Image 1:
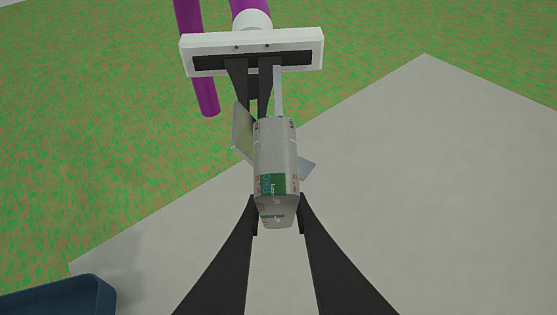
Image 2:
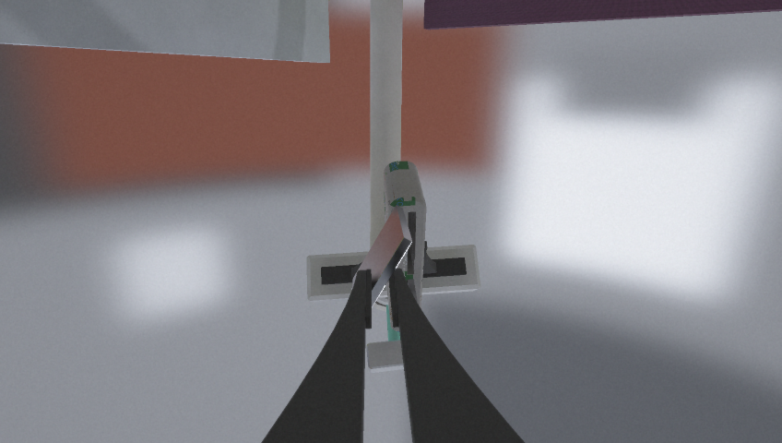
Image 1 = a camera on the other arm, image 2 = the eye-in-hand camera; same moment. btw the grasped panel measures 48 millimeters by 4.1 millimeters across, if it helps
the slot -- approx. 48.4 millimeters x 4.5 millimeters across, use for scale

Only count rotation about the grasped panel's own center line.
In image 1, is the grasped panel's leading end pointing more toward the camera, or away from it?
toward
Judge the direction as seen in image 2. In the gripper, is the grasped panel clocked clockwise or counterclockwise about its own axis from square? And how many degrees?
31.9 degrees clockwise
